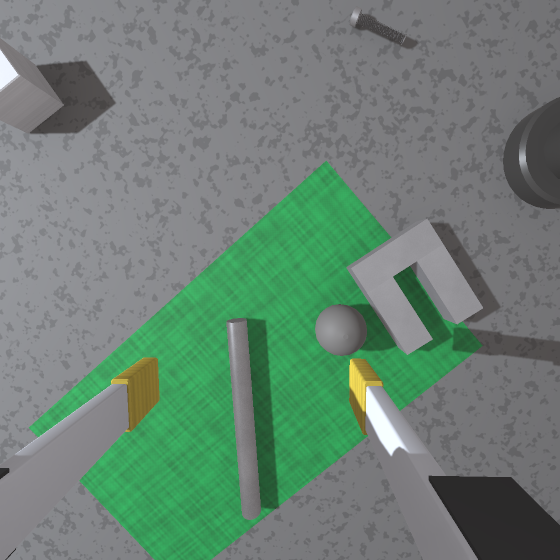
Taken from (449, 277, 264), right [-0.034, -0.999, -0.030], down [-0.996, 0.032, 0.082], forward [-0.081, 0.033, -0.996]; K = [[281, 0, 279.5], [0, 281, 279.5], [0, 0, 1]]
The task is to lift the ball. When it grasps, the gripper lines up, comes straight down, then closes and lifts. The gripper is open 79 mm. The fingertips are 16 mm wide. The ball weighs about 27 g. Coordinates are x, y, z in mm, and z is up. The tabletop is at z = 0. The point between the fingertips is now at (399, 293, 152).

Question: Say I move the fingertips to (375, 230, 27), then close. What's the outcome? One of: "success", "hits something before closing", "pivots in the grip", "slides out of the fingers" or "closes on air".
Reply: success
